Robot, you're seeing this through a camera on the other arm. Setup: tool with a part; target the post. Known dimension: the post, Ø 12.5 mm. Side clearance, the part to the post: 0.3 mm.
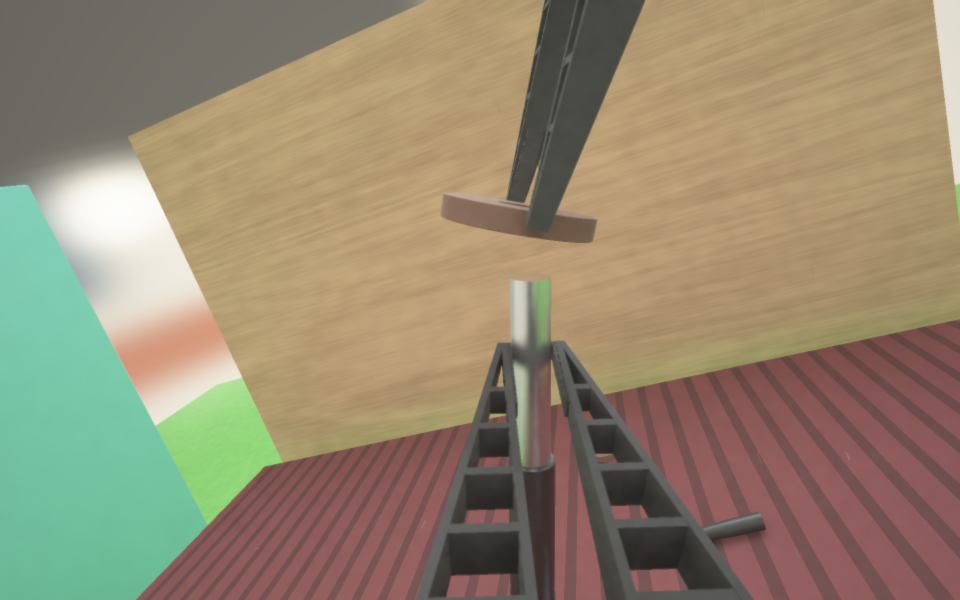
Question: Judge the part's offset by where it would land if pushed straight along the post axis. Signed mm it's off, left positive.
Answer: 4.1 mm
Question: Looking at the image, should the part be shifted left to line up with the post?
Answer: No
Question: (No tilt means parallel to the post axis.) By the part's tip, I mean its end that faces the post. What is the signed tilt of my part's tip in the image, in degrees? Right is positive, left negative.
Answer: -11°
